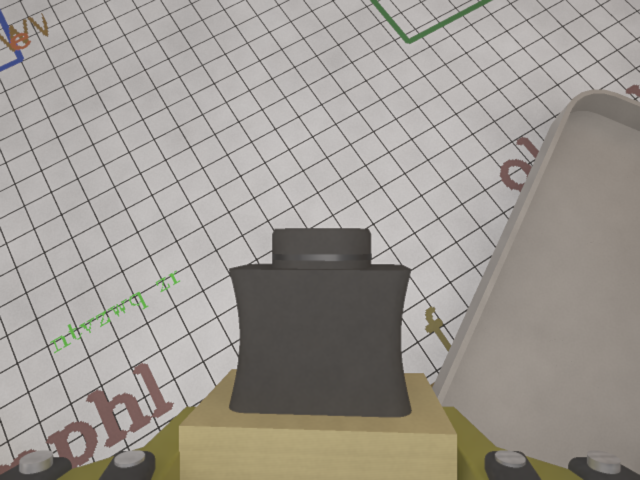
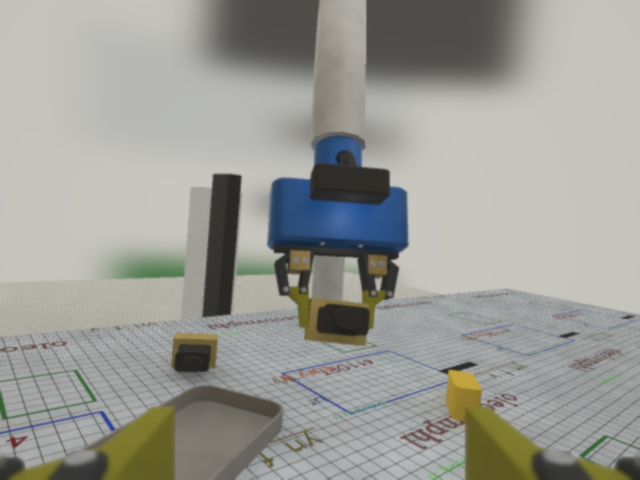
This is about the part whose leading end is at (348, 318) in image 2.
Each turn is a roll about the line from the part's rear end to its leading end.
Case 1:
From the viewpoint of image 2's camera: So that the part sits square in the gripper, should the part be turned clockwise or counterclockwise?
counterclockwise

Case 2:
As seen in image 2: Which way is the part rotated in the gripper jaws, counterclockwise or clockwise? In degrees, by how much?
4° clockwise
